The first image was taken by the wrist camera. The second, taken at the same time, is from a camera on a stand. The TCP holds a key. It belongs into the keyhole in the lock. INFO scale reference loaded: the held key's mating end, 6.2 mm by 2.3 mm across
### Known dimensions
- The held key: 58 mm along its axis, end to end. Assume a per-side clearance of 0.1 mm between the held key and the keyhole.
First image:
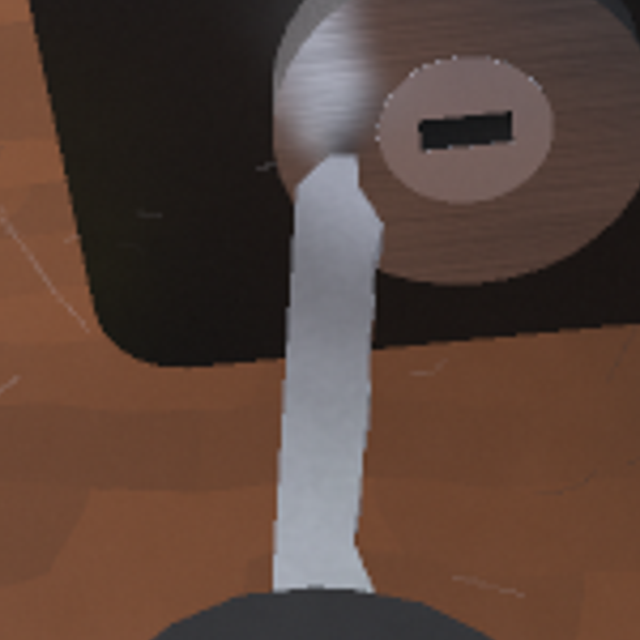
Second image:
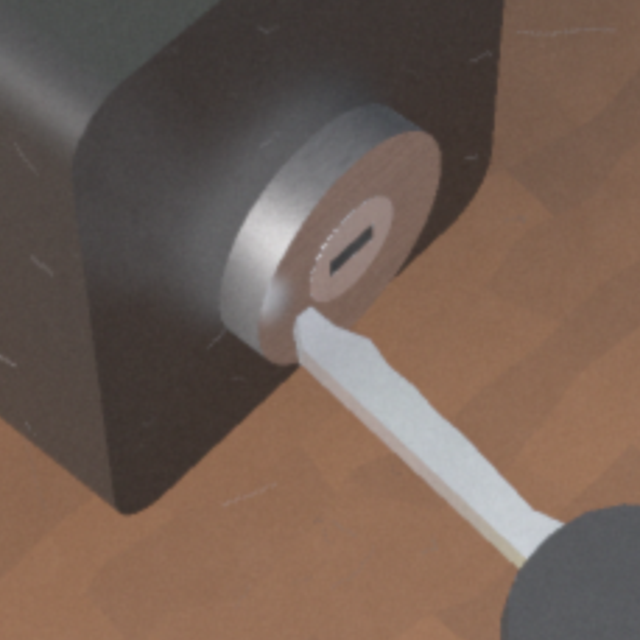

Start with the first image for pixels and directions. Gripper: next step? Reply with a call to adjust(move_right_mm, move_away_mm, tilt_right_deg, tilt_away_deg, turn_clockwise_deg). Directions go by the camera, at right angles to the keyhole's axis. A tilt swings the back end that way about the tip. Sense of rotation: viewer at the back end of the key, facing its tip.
adjust(8.7, -1.0, 4, -7, -7)
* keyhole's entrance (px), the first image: (465, 131)
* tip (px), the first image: (343, 167)
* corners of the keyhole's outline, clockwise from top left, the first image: (417, 120), (511, 110), (513, 141), (421, 151)
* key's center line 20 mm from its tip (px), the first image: (336, 412)
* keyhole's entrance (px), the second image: (351, 249)
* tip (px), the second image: (302, 318)
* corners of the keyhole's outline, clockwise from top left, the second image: (329, 262), (373, 221), (373, 237), (329, 277)
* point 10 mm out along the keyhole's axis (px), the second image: (430, 305)
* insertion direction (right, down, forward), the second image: [-0.74, -0.55, 0.39]
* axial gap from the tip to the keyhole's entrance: 1.4 mm
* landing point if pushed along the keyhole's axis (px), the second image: (291, 310)
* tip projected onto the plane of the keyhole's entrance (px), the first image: (342, 155)
